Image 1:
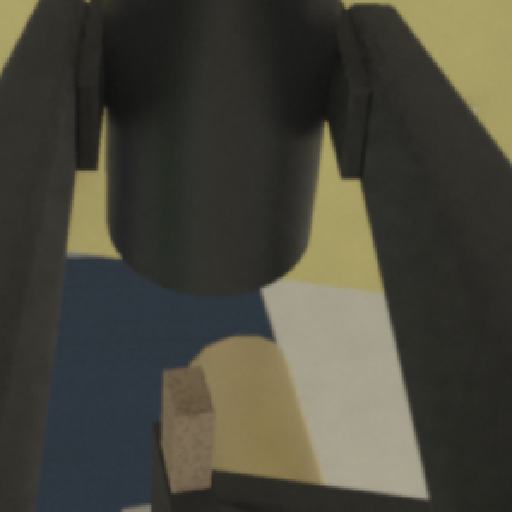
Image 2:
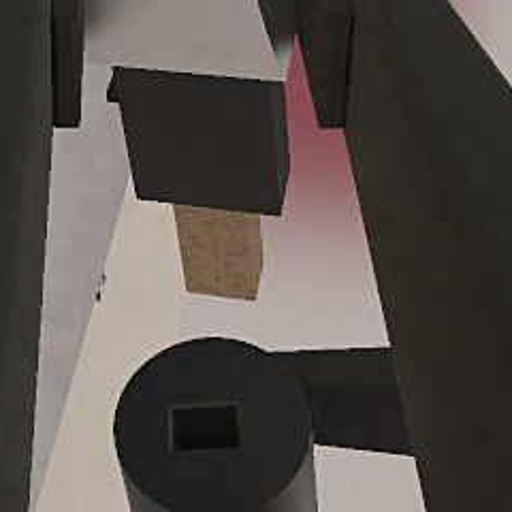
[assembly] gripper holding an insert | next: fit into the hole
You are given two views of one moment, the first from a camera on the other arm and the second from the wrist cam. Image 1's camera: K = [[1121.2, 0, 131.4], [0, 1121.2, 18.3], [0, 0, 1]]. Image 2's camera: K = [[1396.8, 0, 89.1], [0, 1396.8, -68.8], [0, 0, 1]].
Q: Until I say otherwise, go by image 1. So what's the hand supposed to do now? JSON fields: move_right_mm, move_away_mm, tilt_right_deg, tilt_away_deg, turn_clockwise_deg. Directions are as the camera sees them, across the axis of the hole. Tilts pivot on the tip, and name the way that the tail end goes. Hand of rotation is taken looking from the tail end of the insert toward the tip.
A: {"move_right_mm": 1.5, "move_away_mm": 4.8, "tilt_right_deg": 0, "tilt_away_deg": 0, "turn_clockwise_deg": -14}
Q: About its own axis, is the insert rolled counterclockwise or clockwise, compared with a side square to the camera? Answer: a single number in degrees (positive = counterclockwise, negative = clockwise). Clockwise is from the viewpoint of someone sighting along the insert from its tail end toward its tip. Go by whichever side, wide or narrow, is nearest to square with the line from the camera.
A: -14
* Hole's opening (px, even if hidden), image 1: [211, 213]
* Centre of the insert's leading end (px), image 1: [189, 391]
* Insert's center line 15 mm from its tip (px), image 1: [185, 460]
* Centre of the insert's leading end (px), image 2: [225, 277]
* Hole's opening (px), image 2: [204, 426]
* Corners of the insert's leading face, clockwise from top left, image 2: [196, 254], [264, 262], [256, 302], [186, 293]
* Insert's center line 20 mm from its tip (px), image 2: [210, 158]
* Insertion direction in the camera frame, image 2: [0.14, 0.76, 0.64]
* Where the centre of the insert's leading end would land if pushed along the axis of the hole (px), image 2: [243, 411]
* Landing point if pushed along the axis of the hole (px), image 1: [196, 242]
